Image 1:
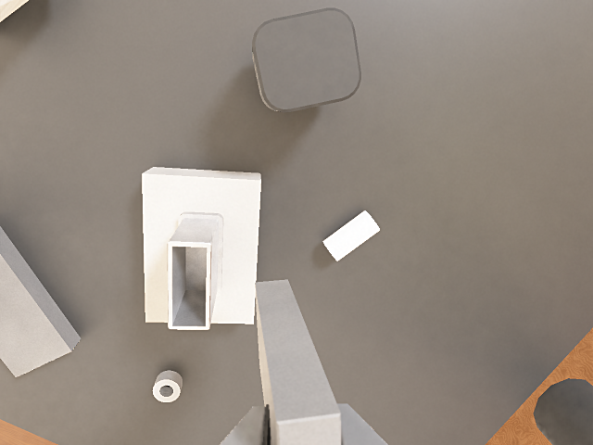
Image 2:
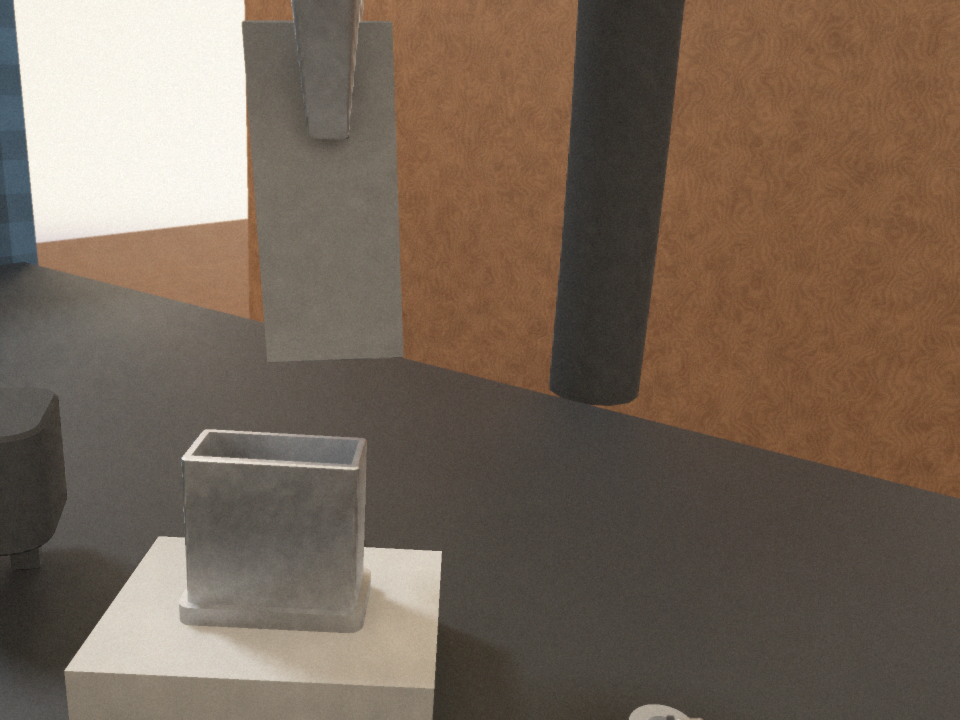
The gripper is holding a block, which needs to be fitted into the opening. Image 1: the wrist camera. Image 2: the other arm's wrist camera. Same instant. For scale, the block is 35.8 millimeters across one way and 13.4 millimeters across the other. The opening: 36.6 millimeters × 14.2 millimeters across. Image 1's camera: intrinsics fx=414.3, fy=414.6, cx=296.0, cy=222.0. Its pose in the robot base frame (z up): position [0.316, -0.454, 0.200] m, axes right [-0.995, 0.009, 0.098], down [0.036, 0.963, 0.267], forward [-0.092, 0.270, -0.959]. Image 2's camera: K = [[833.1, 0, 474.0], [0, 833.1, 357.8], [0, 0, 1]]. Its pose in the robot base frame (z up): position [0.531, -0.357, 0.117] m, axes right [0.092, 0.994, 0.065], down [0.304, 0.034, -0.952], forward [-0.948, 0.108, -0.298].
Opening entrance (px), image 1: (189, 287)
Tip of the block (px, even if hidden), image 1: (273, 321)
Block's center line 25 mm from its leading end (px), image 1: (280, 352)
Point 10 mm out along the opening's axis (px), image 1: (185, 298)
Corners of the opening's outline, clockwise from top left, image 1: (171, 246), (206, 247), (205, 326), (172, 326)
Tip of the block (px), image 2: (337, 354)
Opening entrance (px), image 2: (278, 447)
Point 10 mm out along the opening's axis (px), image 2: (277, 408)
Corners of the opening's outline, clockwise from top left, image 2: (209, 431), (359, 440), (351, 464), (190, 455)
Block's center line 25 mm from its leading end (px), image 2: (332, 263)
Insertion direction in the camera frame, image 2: [-0.06, 0.95, 0.30]
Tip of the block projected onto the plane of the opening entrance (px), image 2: (336, 397)
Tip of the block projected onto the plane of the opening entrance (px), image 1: (272, 307)

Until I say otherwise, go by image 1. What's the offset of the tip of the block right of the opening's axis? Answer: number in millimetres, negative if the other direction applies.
36

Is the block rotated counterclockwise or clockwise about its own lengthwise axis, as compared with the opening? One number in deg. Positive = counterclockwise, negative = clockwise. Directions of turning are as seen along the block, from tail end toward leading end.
6

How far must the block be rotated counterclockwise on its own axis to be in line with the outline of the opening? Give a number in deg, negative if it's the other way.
-6

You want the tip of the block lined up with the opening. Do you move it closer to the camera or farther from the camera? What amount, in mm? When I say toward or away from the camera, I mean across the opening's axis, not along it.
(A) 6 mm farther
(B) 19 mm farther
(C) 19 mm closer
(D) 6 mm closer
D

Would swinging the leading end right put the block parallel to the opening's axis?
Yes

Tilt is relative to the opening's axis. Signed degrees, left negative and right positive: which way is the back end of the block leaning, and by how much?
+2°

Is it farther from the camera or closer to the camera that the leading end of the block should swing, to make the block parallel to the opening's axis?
Closer

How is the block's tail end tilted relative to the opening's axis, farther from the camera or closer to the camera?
Closer
